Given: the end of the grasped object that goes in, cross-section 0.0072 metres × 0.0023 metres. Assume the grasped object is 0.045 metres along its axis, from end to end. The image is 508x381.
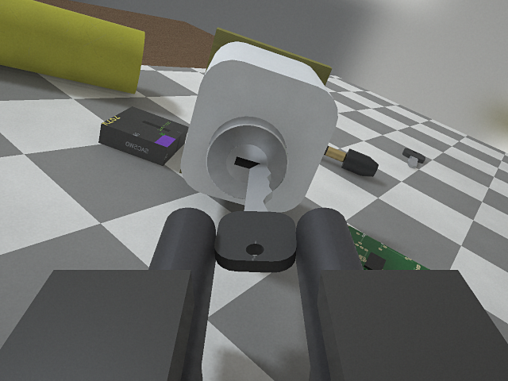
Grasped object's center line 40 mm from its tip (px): (255, 251)
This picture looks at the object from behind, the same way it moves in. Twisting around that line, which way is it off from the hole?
Counterclockwise.
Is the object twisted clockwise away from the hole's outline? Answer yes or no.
No
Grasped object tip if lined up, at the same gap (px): (247, 165)
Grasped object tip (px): (261, 167)
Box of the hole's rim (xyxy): [234, 156, 260, 171]
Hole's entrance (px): (247, 163)
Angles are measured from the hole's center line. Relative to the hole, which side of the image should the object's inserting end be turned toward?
Left
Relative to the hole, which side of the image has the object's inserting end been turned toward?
Right
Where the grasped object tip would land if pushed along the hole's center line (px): (261, 166)
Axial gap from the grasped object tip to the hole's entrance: 1.2 mm
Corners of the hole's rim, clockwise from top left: (236, 156), (260, 163), (257, 171), (234, 164)
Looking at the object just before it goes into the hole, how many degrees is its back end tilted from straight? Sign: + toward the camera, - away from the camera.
-3°
